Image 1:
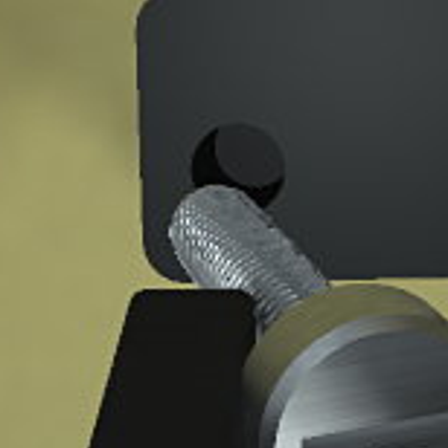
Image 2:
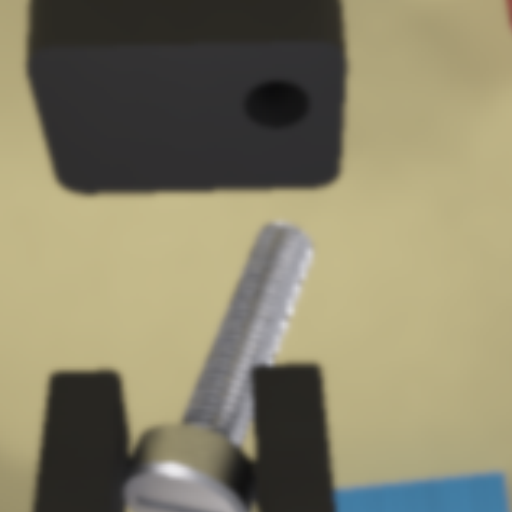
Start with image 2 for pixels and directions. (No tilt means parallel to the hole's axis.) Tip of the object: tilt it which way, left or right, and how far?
18° to the left
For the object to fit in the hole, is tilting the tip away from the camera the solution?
No
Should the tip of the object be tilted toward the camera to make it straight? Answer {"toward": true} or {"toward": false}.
{"toward": true}
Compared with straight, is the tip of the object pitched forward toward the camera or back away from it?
The tip is pitched back away from the camera.
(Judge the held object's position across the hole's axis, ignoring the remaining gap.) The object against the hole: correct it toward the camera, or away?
away
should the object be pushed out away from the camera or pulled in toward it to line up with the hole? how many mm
pushed out away from the camera, 2 mm
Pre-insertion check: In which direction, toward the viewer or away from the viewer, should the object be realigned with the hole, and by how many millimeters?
Away from the viewer, 2 mm
